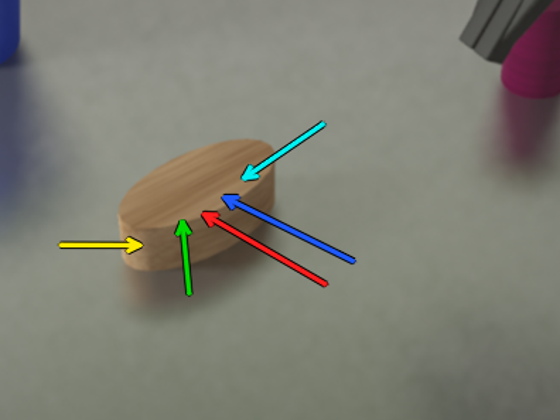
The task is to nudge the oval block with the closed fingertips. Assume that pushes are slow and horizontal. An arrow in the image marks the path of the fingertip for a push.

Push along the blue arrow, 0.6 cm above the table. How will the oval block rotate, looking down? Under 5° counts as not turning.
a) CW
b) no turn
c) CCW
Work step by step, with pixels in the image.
The push goes from (353, 261) to (224, 197).
In the image, it goes mostly left.
The center of mass is at (199, 203). Projected to the push's height, it's at (199, 214).
The push's line passes above the center of mass.
Pushing left, above the center of mass, turns it counterclockwise.
Answer: c
